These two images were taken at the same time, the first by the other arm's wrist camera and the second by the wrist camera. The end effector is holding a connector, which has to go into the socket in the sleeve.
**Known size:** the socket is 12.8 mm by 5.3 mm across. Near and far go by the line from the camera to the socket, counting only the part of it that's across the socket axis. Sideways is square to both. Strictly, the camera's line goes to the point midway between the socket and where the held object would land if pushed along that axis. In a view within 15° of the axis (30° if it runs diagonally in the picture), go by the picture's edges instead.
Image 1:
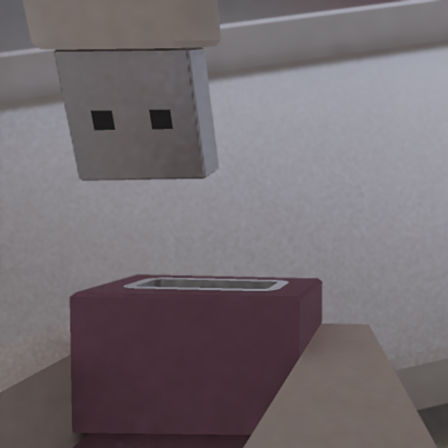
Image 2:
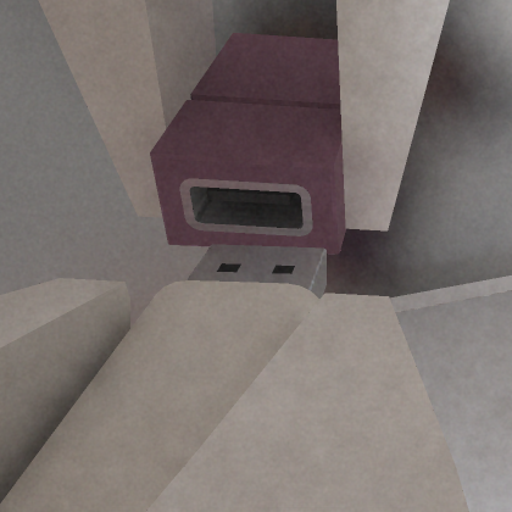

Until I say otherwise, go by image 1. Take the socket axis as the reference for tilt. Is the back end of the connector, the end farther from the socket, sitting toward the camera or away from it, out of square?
Toward the camera

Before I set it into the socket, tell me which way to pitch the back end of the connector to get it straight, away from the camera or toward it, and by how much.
Away from the camera by 12.6°

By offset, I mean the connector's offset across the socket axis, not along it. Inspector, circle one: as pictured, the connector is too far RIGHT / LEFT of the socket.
Left

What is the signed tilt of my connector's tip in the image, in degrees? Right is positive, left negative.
7.4°

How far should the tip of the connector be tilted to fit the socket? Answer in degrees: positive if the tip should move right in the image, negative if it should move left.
-7.4°

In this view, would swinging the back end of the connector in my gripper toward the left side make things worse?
Yes
